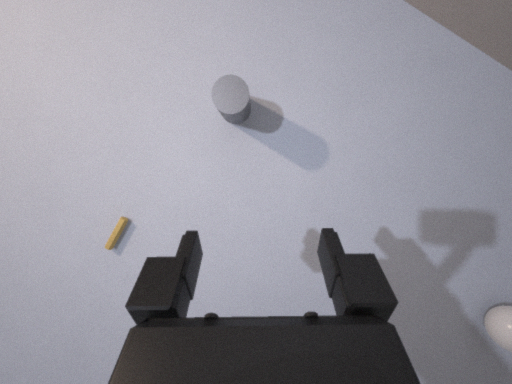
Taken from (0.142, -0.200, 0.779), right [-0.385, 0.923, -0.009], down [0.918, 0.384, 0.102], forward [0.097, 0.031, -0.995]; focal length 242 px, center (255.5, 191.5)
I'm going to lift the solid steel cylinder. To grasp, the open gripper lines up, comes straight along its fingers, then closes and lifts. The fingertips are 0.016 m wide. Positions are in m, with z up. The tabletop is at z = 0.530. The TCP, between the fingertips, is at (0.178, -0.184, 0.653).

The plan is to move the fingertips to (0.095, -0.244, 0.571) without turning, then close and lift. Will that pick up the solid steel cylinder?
Yes.

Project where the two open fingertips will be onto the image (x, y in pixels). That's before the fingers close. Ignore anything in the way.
(194, 94) and (269, 93)

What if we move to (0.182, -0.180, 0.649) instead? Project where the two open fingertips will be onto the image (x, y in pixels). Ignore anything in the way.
(208, 249) and (322, 247)

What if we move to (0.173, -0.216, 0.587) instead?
(186, 196) and (265, 194)

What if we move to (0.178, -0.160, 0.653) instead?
(242, 259) and (360, 257)

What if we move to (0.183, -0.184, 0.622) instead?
(209, 234) and (304, 232)

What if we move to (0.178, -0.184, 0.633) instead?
(208, 232) and (310, 230)

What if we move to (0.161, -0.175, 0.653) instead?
(229, 220) and (349, 218)

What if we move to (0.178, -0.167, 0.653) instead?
(230, 254) and (348, 252)
